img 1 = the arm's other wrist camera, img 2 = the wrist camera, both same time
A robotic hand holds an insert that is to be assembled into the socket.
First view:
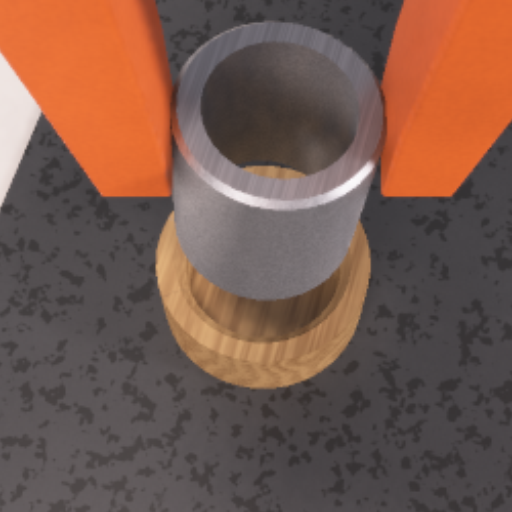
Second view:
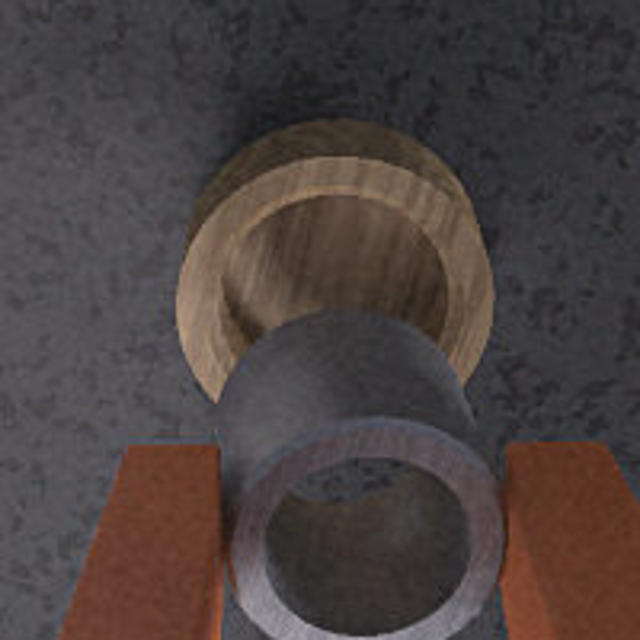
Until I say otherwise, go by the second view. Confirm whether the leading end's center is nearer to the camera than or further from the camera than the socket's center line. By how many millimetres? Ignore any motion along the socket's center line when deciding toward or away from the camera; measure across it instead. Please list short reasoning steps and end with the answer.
The second view: leading end at [339, 424], socket at [333, 309]
The first view: leading end at [264, 217], socket at [263, 260]
Let g be the gap along the axis, d the offset away from the second view's camera, and s the offset to the right in the second view
s ≈ -0.1 mm
In the second view it looks 13.3 mm out along the axis: 0.39 g + 0.92 d = 13.3
In the first view it looks 6.9 mm out along the axis: 0.43 g - 0.9 d + 0.07 s = 6.9
Solving: g = 24.5 mm, d = 4.1 mm
Answer: 4.1 mm further
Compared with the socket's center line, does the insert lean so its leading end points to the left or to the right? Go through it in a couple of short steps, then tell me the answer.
Leading end at [339, 424]
20 mm back along its center line: [357, 506]
If it were straight, that would be at [344, 508]
The difference has a component of 13.2 px to the right
At about 9.57 px/mm, that's 13.2 / 9.57 = 1.4 mm
Its back end leans asin(1.4 / 20) = 4° that way, so its leading end points to the left
Answer: left
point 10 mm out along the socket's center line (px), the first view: [263, 236]
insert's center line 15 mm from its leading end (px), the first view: [271, 167]
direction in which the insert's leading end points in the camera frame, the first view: [-0.07, 0.30, 0.95]
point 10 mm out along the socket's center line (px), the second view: [335, 340]
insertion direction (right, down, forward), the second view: [0.11, -0.49, 0.86]
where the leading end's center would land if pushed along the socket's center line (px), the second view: [333, 339]
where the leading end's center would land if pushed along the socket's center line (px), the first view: [264, 280]
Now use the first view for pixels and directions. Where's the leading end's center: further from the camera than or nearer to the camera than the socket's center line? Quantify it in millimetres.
4.2 mm nearer
